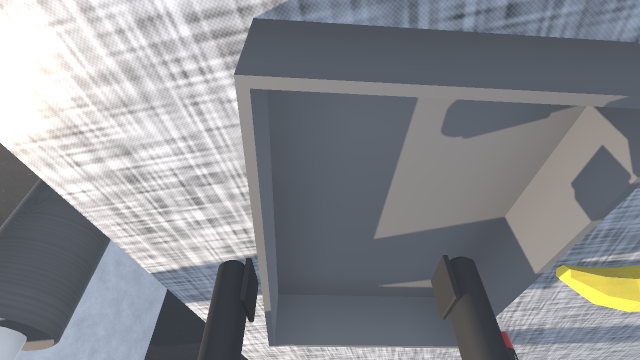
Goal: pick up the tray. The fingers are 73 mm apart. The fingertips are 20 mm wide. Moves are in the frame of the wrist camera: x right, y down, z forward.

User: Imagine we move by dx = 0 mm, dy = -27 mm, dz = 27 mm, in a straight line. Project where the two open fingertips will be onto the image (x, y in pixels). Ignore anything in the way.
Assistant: [265, 198] and [415, 196]

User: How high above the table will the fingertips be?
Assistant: 19 mm

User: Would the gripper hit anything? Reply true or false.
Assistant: true

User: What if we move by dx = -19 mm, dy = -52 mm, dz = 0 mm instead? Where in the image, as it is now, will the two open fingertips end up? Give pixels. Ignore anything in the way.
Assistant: [209, 142] and [389, 139]

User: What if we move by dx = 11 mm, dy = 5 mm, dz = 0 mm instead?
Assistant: [283, 282] and [464, 280]

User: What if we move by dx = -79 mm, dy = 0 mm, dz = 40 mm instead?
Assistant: [119, 249] and [258, 247]

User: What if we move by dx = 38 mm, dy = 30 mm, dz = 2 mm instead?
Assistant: [348, 341] and [525, 338]

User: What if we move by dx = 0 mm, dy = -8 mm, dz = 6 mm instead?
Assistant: [258, 248] and [431, 245]

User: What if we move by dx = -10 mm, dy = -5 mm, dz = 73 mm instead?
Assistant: [262, 230] and [379, 228]

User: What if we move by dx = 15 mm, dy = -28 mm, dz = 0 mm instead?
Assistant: [293, 201] and [473, 198]
